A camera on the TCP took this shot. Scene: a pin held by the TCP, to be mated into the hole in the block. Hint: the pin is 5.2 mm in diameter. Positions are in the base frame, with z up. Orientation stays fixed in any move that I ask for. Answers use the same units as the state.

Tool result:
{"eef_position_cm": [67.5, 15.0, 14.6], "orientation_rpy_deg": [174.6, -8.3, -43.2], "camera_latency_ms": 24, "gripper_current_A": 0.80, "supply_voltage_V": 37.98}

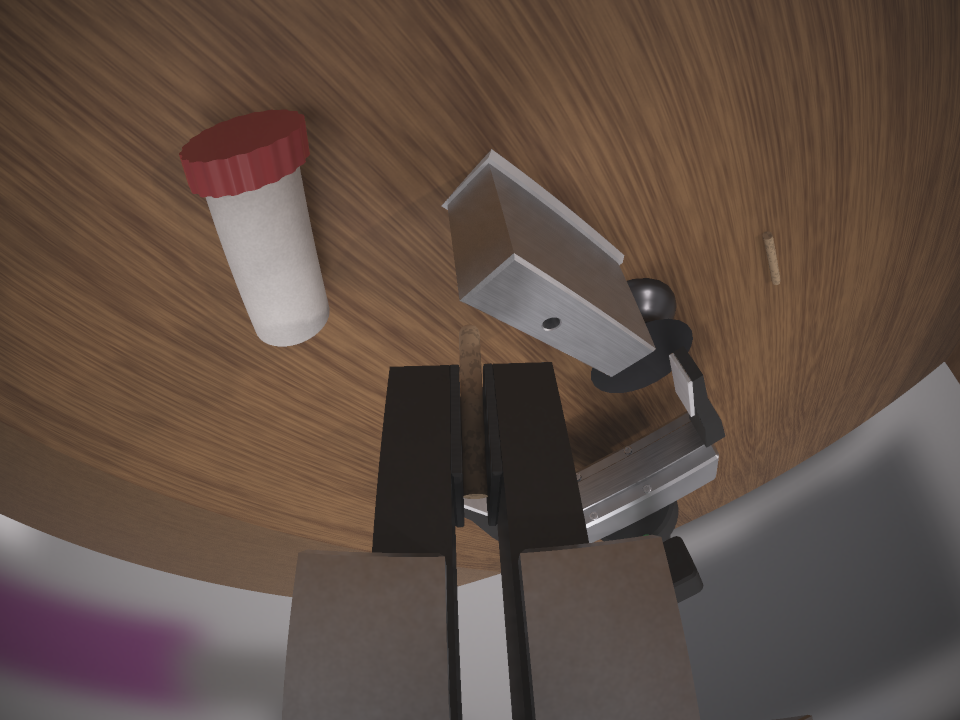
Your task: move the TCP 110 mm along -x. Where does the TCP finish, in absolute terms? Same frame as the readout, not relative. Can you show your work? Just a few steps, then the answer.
Now at [67.5, 15.0, 14.6]
Move by [-11.0, 0.0, 0.0]
x: 67.5 - 11.0 = 56.5
y: 15.0 + 0.0 = 15.0
z: 14.6 + 0.0 = 14.6
=> [56.5, 15.0, 14.6]
